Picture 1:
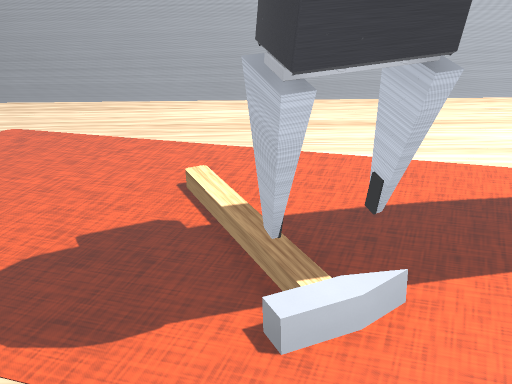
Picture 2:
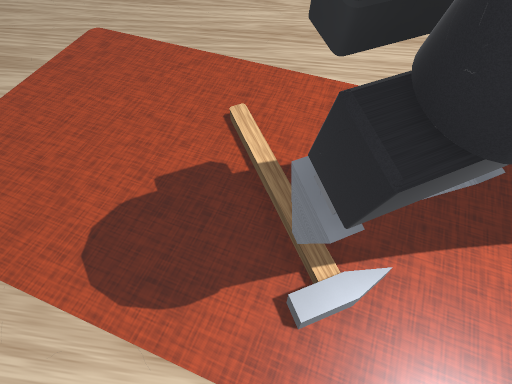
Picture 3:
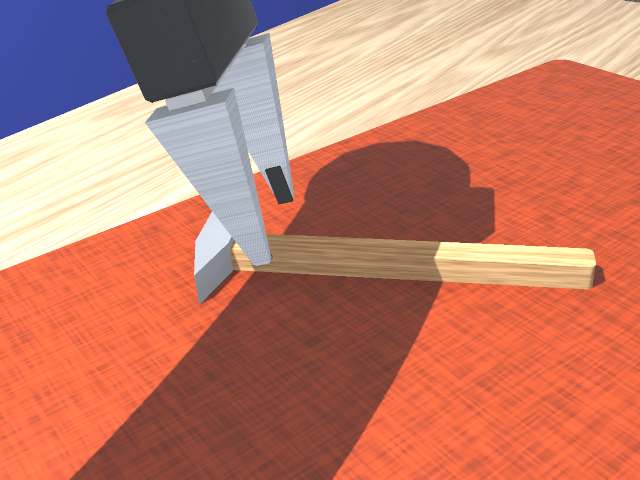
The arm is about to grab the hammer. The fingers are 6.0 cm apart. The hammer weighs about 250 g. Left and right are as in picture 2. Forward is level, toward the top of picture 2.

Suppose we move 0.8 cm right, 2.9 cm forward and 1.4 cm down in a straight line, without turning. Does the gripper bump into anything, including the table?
No
